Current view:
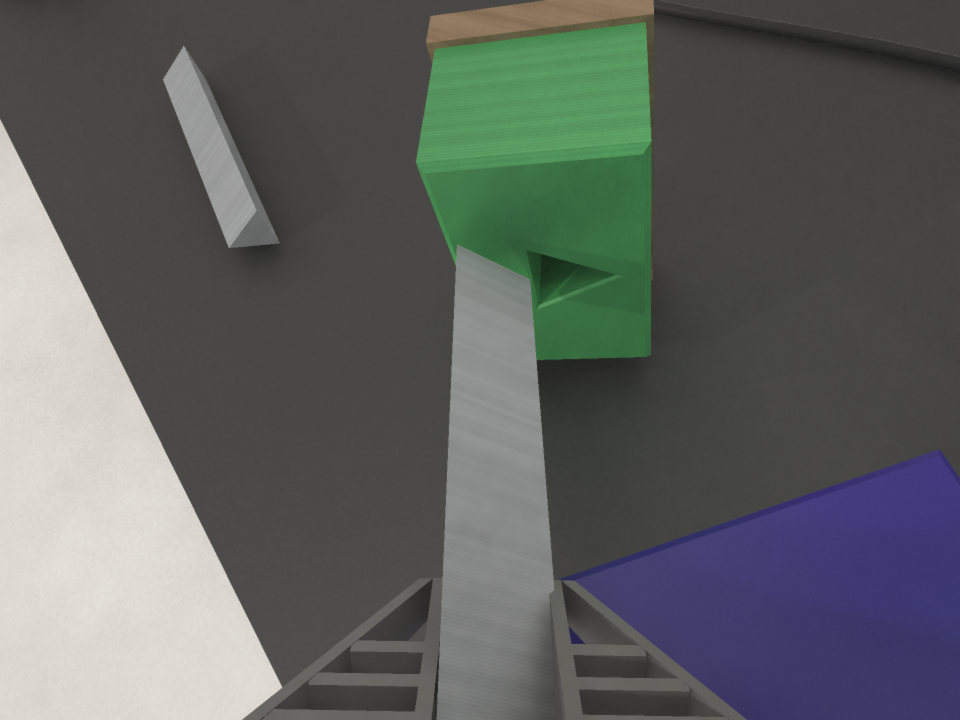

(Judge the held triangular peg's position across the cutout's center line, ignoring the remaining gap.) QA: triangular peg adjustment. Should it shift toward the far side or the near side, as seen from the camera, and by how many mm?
Far side, 7.5 mm
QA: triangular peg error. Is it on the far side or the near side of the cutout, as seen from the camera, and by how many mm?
Near side, 7.5 mm
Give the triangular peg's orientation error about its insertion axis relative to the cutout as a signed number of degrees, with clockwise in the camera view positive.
11°
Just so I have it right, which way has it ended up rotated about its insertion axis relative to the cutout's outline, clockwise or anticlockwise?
Clockwise
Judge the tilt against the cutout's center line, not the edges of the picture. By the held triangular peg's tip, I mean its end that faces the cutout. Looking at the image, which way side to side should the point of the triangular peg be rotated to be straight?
Right
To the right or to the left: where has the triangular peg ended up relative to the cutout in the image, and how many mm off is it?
To the left, 13.8 mm
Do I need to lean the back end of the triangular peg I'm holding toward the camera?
No.
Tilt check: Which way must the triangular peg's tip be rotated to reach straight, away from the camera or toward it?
The tip must be rotated 17° toward the camera.
